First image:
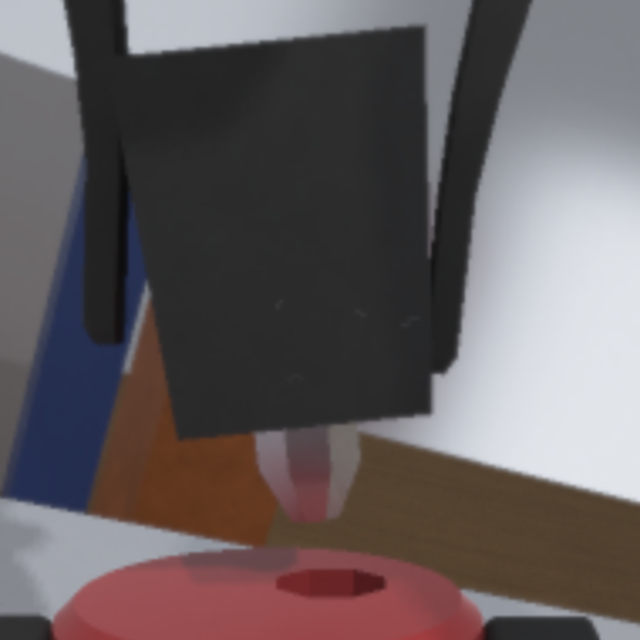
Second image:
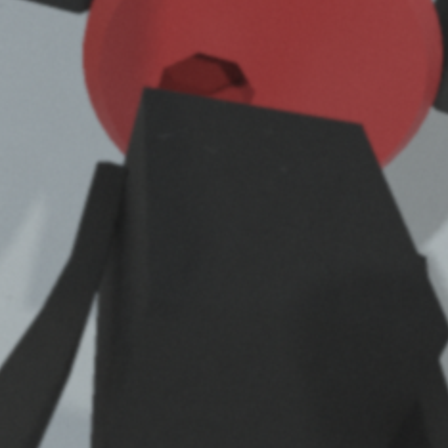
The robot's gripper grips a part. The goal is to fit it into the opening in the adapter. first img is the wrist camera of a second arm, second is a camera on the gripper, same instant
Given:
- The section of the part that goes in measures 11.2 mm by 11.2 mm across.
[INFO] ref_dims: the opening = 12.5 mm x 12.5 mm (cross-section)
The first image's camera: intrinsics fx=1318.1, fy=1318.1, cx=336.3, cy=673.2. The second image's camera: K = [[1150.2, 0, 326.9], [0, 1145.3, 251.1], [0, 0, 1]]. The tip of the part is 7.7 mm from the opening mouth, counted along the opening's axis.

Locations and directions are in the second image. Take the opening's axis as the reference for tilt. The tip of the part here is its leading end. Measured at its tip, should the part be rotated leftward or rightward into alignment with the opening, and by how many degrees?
Rightward, 5°
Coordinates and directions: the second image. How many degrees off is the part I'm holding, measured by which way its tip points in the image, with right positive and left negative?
-5°
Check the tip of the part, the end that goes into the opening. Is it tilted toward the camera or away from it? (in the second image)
Toward the camera
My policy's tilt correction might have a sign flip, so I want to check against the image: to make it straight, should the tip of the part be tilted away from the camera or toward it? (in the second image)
The tip should be tilted away from the camera.
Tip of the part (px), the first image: [315, 516]
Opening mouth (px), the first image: [330, 582]
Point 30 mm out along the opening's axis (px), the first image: [331, 313]
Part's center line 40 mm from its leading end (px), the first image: [275, 137]
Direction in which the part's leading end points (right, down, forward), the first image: [0.10, 0.94, 0.32]
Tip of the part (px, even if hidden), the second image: [217, 131]
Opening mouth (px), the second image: [204, 96]
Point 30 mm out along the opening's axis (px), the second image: [203, 241]
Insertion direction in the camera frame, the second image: [-0.08, -0.65, 0.76]
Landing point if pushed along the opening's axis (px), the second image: [217, 98]
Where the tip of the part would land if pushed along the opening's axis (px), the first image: [315, 582]
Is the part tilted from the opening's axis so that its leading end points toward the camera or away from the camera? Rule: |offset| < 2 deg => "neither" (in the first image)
neither
